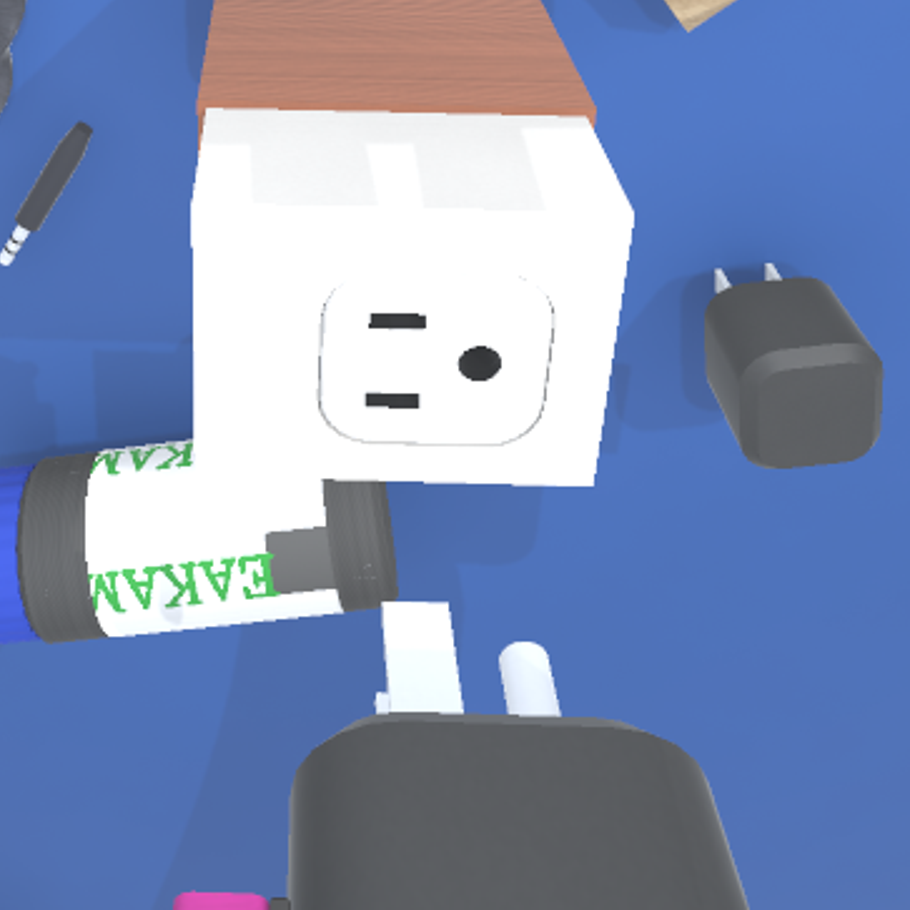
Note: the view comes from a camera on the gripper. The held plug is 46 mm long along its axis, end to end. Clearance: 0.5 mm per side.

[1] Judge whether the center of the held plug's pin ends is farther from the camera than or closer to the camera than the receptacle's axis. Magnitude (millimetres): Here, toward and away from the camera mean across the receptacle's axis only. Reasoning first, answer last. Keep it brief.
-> Tip at [462, 652], receptacle at [434, 362]
Gap along the axis ≈ 40.9 mm
Pushed straight in, it lands at [421, 376]
Its miss has a component of 11.7 px farther from the camera
Scale that way ≈ 6.21 px/mm
Offset = 11.7 / 6.21 = 1.9 mm
=> 1.9 mm farther

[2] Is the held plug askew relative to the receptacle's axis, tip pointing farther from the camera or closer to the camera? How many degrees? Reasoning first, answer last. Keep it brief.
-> If it were straight, the held plug would be seen about 51° from end-on
It's seen about 52° from end-on
Its back end leans 52 - 51 = 1° farther from the camera, so its tip points closer to the camera
=> 1° closer

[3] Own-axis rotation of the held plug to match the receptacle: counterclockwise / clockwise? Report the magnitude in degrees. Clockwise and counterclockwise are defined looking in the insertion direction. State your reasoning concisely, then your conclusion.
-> Across its tip, its midline runs from [379, 650] to [545, 655]
Matched to the receptacle, that would run from [379, 650] to [545, 655]
So it's rolled about 0°
=> 0°

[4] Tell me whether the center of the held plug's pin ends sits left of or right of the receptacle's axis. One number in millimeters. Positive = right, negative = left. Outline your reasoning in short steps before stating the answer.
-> Tip at [462, 652], receptacle at [434, 362]
Gap along the axis ≈ 40.9 mm
Pushed straight in, it lands at [421, 376]
Its miss has a component of 15.0 px left
Scale that way ≈ 7.71 px/mm
Offset = 15.0 / 7.71 = 1.9 mm
=> -1.9

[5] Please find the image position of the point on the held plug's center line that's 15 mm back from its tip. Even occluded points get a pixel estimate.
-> [485, 807]

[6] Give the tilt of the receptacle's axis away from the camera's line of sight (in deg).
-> 39

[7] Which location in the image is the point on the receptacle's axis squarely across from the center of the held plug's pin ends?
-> [480, 637]

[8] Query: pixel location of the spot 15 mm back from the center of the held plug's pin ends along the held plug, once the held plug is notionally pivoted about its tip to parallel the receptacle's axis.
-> [485, 805]
